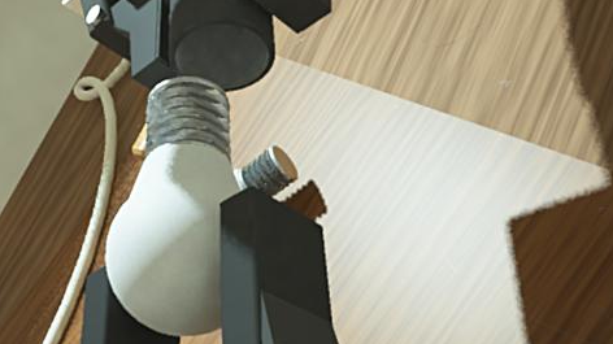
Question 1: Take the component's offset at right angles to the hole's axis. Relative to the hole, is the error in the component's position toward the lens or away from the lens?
Away from the lens
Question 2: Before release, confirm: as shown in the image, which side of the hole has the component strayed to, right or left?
Left
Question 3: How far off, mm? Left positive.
6.7 mm
